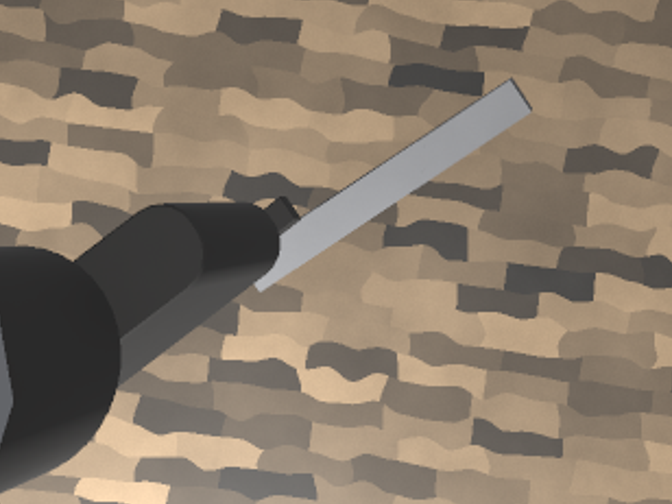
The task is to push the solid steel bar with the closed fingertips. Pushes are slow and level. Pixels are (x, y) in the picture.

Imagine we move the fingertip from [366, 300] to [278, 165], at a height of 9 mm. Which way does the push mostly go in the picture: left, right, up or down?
up

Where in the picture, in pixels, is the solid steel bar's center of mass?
[389, 181]

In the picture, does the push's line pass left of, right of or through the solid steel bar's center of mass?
Left of it

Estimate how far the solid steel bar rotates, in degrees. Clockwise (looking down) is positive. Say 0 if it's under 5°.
38
